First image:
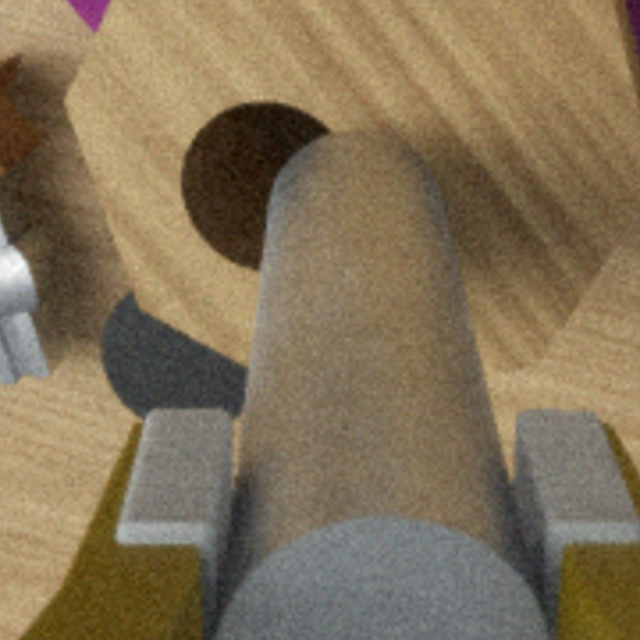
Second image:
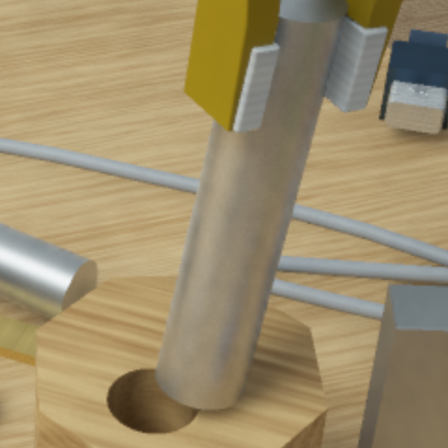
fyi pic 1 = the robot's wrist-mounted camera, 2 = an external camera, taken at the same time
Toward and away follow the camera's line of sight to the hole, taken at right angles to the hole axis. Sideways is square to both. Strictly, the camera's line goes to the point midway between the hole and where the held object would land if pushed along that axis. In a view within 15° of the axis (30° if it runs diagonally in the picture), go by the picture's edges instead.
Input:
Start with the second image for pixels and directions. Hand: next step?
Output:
Swing the held peg's rear end 7 degrees to the left and 6 degrees nearer to the camera, pivoting on its tip. Move the held peg 13 mm to the left and 6 mm nearer to the camera. Then push it straight in.
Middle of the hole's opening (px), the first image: (267, 188)
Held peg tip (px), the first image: (356, 215)
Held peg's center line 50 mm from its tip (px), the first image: (363, 337)
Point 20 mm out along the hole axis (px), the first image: (240, 229)
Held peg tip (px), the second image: (200, 380)
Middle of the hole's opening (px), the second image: (153, 400)
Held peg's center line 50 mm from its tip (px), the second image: (236, 235)
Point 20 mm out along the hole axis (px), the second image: (157, 348)
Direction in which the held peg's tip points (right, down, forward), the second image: [-0.13, 0.80, 0.58]
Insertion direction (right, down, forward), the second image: [0.00, 0.76, 0.65]
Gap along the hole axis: 4 mm
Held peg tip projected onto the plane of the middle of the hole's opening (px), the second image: (199, 389)
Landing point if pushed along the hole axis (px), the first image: (359, 208)
